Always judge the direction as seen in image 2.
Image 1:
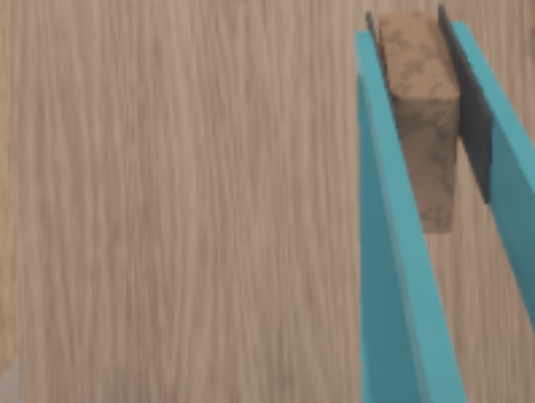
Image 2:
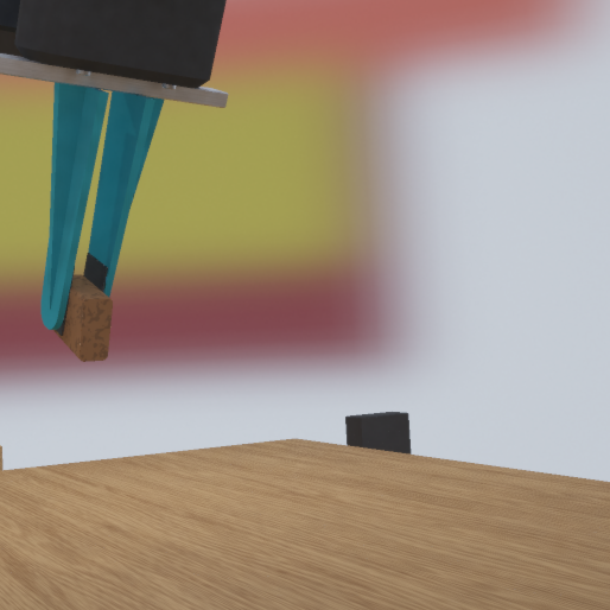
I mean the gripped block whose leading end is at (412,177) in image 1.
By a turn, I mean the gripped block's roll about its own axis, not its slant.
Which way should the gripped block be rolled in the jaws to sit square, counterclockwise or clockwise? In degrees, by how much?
4° clockwise
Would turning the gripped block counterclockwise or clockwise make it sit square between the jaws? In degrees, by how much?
4° clockwise
